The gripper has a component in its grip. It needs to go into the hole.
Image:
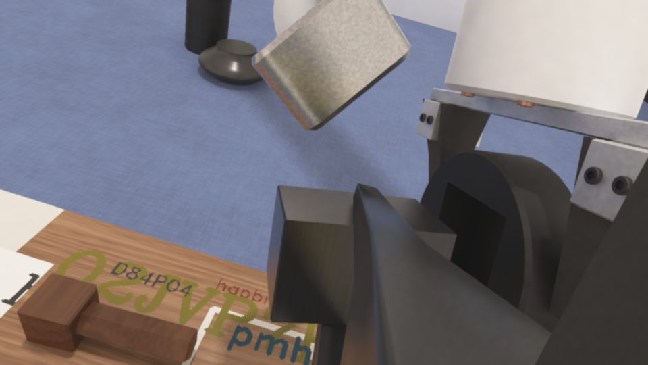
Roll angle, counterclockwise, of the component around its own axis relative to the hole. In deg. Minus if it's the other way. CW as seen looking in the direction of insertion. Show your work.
Across its tip, its midline runs from [414, 297] to [434, 216]
Matched to the hole, that would run from [414, 297] to [434, 216]
So it's rolled about 0°
=> 0
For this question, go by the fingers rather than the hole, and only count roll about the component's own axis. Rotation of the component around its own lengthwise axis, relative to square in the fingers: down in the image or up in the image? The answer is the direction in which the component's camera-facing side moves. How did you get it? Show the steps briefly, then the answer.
Across its tip, its midline runs from [414, 297] to [434, 216]
Square in the fingers, that would run from [413, 295] to [436, 217]
So it's rolled about 4° up in the image
=> Up
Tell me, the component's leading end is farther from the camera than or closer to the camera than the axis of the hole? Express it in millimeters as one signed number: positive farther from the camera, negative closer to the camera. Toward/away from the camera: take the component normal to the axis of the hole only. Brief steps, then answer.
Tip at [424, 258], hole at [460, 247]
Gap along the axis ≈ 14.5 mm
Pushed straight in, it lands at [460, 260]
Its miss has a component of 0.9 px closer to the camera
Scale that way ≈ 1.5 px/mm
Offset = 0.9 / 1.5 = 0.6 mm
=> -0.6
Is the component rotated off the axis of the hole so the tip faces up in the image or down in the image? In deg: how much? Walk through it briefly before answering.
Tip at [424, 258]
50 mm back along its center line: [286, 248]
If it were straight, that would be at [286, 249]
The difference has a component of 1.4 px up in the image
At about 3.05 px/mm, that's 1.4 / 3.05 = 0.5 mm
Its rear end leans asin(0.5 / 50) = 1° that way, so its tip points down in the image
=> Down, 1°
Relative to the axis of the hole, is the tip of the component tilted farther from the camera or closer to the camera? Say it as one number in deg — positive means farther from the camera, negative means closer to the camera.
0
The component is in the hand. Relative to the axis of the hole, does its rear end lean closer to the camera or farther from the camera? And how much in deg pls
0°
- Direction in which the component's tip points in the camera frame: [0.97, 0.10, 0.21]
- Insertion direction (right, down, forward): [0.97, 0.10, 0.21]
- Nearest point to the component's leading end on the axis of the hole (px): [424, 245]
